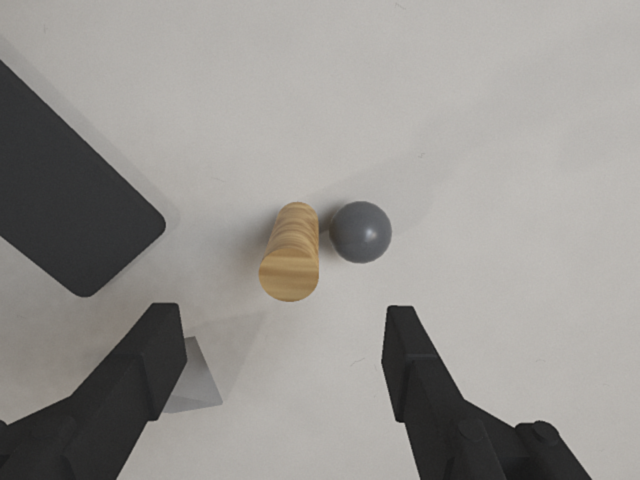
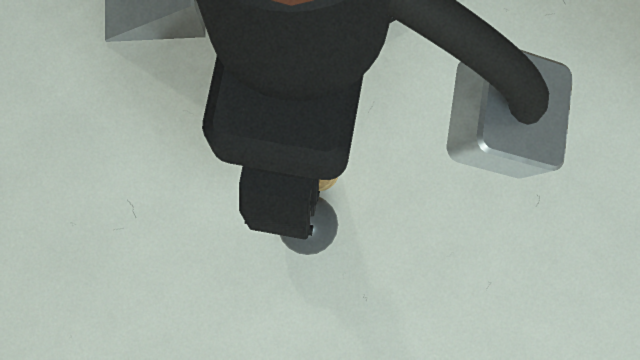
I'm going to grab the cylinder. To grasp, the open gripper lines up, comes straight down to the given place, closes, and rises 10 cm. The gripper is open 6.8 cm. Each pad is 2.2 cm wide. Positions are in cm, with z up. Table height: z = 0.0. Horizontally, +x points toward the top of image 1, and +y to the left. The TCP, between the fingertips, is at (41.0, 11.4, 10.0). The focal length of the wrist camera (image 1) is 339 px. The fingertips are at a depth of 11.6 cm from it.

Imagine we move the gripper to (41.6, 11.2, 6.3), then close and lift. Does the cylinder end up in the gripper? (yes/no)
yes
